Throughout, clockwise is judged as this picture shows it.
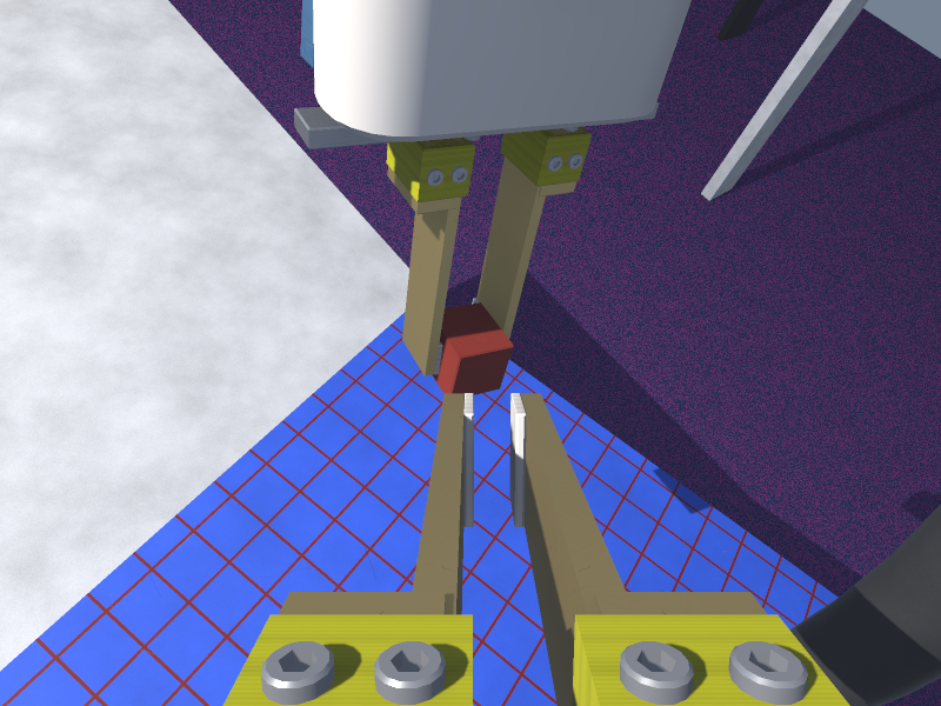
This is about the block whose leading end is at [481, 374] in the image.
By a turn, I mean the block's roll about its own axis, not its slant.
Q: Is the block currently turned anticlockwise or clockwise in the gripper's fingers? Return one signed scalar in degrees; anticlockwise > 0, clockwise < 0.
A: -3
